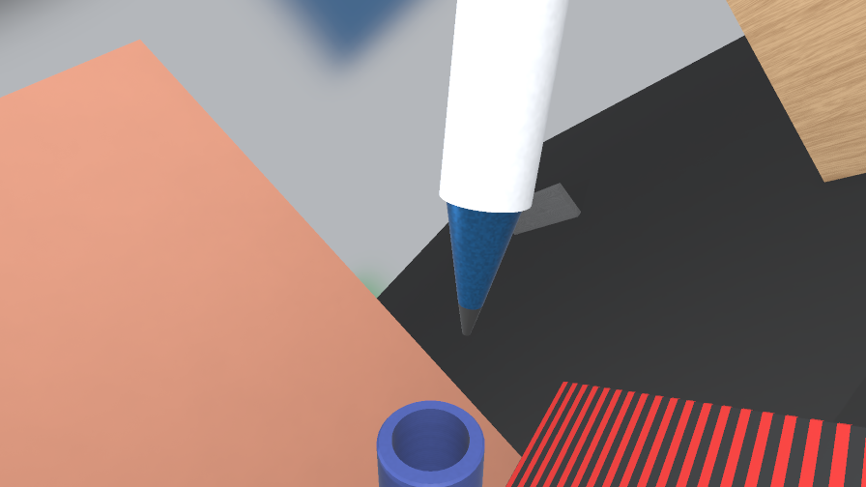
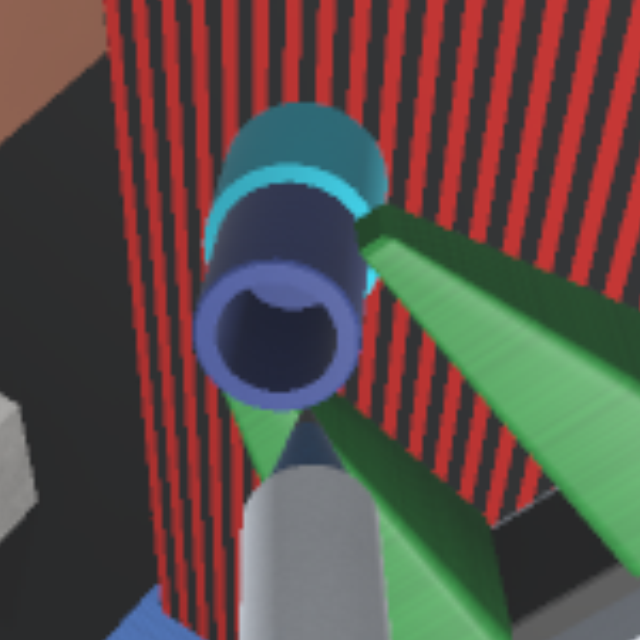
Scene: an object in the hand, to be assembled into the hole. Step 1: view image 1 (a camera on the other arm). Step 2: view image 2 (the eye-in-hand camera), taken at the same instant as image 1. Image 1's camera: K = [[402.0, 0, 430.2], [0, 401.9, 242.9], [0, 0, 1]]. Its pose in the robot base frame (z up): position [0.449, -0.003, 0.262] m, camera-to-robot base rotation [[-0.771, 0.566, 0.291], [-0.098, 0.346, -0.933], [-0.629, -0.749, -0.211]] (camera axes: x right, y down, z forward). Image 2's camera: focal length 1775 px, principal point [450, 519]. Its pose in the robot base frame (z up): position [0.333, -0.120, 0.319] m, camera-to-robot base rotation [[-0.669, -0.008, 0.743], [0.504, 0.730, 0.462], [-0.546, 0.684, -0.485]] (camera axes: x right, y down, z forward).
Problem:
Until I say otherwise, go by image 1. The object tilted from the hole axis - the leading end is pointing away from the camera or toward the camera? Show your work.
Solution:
Leading end at [466, 333]
30 mm back along its center line: [495, 125]
If it were straight, that would be at [473, 123]
The difference has a component of 0.7 px toward the camera
At about 0.83 px/mm, that's 0.7 / 0.83 = 0.8 mm
Its rear end leans asin(0.8 / 30) = 2° that way, so its leading end points away from the camera
=> Away

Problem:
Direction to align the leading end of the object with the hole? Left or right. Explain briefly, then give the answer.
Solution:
Leading end at [466, 333], hole at [430, 437]
Gap along the axis ≈ 21.0 mm
Pushed straight in, it lands at [462, 441]
Its miss has a component of 31.9 px right
Scale that way ≈ 5.96 px/mm
Offset = 31.9 / 5.96 = 5.4 mm
=> Left

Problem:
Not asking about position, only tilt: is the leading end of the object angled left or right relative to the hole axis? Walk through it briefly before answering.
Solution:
Leading end at [466, 333]
30 mm back along its center line: [495, 125]
If it were straight, that would be at [473, 123]
The difference has a component of 20.7 px right
At about 8.25 px/mm, that's 20.7 / 8.25 = 2.5 mm
Its rear end leans asin(2.5 / 30) = 5° that way, so its leading end points left
=> Left
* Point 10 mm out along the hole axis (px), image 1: [430, 389]
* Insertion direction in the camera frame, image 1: [0.00, 0.94, 0.35]
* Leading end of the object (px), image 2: [307, 413]
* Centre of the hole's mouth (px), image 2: [276, 338]
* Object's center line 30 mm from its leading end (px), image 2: [313, 581]
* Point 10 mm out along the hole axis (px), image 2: [268, 382]
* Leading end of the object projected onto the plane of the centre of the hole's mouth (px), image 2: [320, 318]

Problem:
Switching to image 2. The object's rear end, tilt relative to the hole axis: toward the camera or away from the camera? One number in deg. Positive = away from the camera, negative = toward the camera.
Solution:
-2
